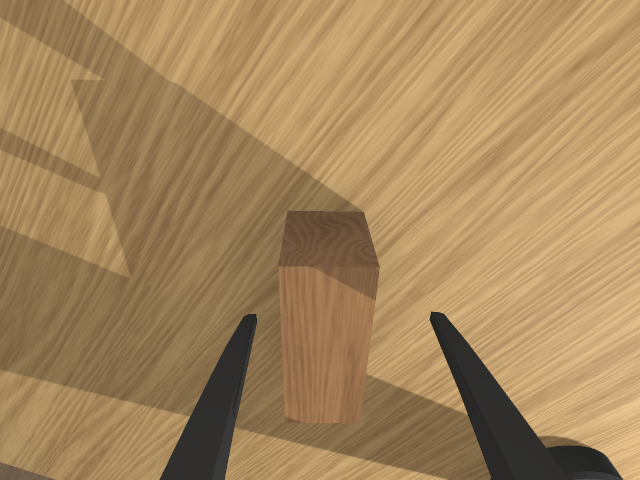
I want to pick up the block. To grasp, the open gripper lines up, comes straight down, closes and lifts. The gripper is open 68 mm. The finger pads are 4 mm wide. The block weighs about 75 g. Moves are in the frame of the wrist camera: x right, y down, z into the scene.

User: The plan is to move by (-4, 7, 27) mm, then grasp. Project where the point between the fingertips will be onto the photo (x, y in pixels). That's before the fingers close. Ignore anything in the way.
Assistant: (330, 318)

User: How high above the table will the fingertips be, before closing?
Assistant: 16 mm

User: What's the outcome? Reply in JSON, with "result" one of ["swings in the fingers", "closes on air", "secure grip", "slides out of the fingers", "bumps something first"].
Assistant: {"result": "secure grip"}
